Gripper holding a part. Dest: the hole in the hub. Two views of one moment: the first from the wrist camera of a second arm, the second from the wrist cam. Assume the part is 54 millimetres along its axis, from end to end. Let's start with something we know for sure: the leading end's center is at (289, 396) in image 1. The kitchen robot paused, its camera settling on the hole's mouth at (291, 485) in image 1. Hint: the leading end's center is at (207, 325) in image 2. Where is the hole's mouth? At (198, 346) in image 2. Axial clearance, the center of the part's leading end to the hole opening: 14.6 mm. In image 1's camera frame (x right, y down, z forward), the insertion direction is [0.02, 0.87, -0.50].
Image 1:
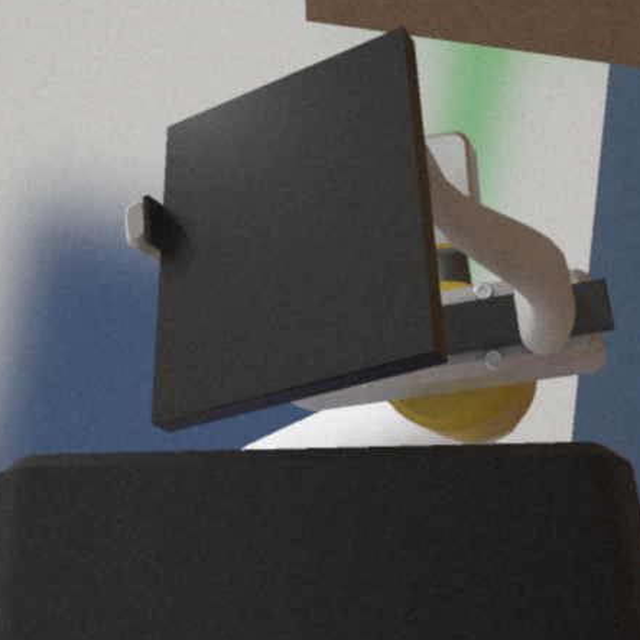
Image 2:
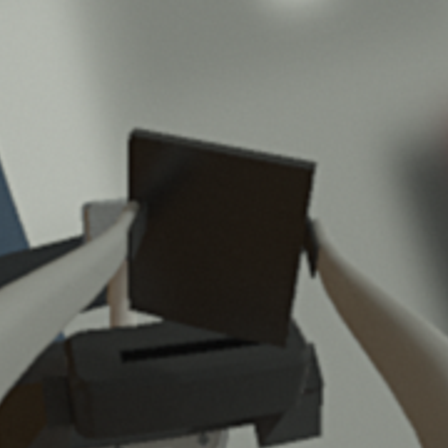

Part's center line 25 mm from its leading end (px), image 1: (286, 238)
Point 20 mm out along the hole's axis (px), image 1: (285, 336)
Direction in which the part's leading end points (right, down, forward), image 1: [0.00, 0.87, -0.50]
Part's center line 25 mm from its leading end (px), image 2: (212, 251)
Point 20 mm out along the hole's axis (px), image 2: (203, 293)
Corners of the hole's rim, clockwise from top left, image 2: (119, 349), (268, 330), (274, 342), (122, 362)
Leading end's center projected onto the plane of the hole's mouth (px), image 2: (203, 364)
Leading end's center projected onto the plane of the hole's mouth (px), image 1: (293, 503)
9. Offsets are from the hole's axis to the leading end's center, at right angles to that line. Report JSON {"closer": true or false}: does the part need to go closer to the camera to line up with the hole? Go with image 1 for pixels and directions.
{"closer": true}
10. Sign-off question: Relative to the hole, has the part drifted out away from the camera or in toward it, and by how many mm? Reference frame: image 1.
Out away from the camera, 7.3 mm
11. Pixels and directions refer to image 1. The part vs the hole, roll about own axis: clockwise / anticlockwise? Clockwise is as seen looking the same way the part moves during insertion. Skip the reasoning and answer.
Clockwise
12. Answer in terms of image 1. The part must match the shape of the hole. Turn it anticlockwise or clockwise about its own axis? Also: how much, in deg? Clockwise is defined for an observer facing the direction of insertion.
32° anticlockwise
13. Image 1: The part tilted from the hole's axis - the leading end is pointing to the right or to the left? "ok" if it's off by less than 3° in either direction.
ok
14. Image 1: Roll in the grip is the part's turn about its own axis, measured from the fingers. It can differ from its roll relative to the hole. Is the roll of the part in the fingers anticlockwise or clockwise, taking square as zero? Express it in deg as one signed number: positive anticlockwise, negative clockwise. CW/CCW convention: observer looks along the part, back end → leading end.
-13
